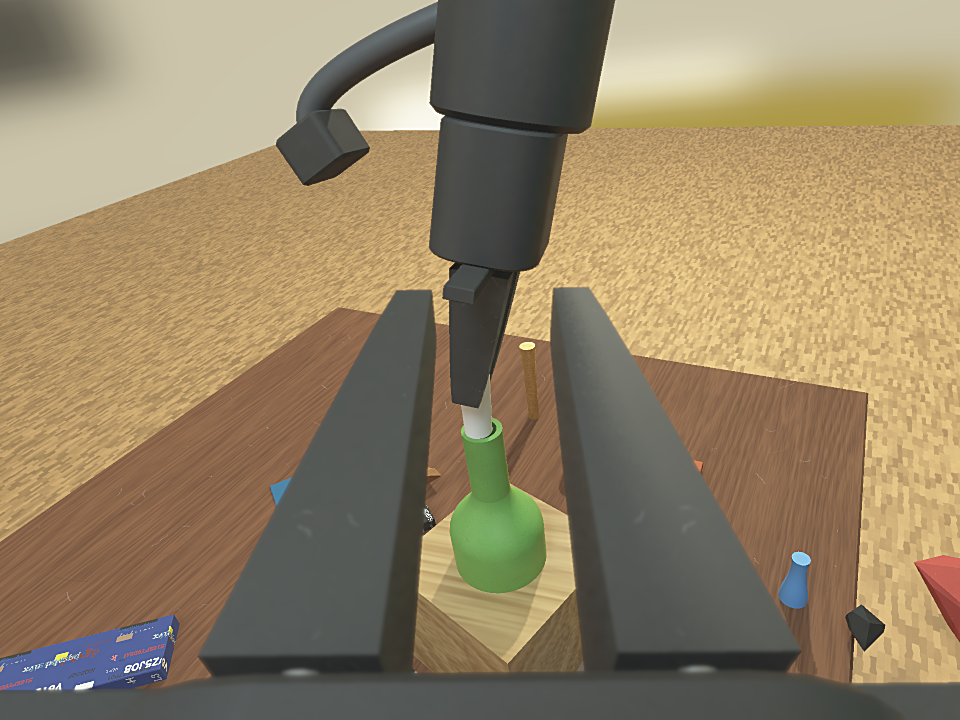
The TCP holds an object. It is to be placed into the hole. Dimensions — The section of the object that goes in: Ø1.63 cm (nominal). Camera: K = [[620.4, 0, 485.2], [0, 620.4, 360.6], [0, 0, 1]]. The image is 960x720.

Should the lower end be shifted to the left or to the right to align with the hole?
right
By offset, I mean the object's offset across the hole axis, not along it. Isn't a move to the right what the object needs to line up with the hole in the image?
Yes
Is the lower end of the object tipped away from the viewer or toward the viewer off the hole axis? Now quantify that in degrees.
0.0 degrees
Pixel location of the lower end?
(478, 430)
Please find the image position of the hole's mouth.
(481, 429)
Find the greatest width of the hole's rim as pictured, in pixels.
30 px
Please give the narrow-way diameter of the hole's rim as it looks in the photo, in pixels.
18 px
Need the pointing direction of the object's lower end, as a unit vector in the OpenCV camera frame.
[0.07, 0.85, 0.52]
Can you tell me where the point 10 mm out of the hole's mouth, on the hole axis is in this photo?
(479, 414)
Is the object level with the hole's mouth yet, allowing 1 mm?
yes
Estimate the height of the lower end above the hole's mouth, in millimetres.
0.5 mm
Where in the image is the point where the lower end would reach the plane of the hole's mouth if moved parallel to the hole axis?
(478, 430)
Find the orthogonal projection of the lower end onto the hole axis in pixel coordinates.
(481, 428)
